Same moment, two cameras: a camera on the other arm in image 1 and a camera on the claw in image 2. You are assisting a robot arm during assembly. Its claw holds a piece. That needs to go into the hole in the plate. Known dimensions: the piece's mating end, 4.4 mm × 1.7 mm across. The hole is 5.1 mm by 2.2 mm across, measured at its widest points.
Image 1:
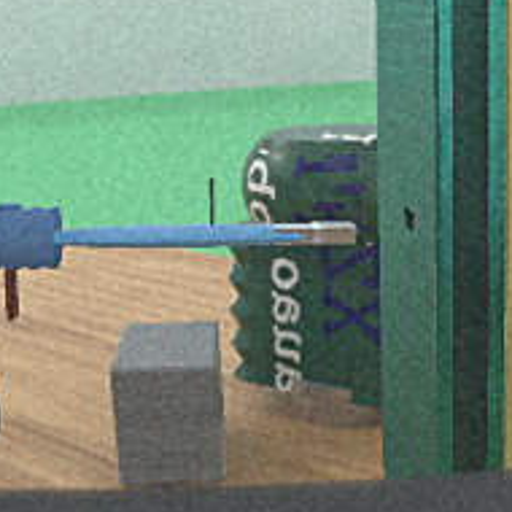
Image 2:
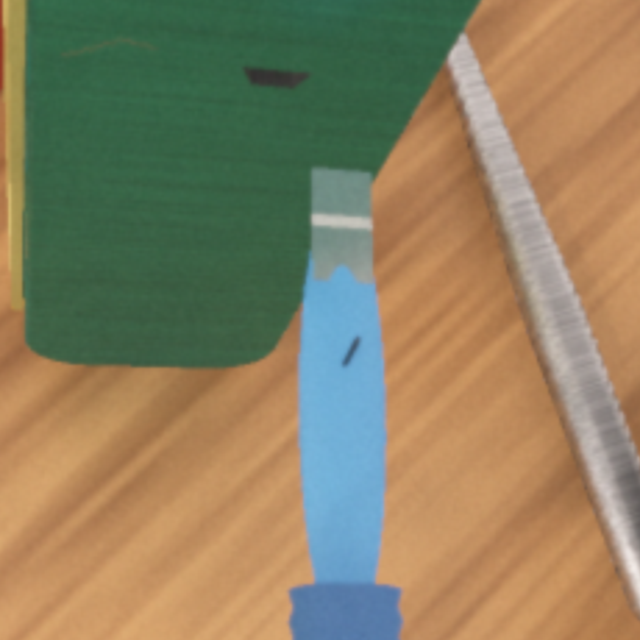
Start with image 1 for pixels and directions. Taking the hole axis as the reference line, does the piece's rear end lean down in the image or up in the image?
up
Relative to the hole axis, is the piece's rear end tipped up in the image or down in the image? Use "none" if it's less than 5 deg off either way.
none
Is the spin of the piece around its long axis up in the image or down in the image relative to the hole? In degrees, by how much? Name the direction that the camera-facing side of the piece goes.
up, 4 deg
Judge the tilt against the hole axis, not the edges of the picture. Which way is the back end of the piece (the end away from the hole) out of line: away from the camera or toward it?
Away from the camera
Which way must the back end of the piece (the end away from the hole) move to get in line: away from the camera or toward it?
Toward it
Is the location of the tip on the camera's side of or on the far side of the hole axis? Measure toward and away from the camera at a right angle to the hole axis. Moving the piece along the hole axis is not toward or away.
camera's side
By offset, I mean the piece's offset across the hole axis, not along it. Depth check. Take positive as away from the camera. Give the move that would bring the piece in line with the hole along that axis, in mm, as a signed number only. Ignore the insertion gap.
+4.2
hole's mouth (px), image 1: [409, 220]
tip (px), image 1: [354, 233]
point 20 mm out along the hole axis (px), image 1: [223, 230]
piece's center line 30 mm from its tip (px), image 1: [61, 237]
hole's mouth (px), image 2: [275, 78]
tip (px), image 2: [339, 175]
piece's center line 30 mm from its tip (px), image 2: [345, 584]
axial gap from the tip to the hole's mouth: 6.8 mm
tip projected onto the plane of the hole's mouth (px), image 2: [333, 85]
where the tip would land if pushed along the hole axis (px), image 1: [418, 229]
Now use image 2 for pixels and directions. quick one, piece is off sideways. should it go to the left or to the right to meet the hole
to the left
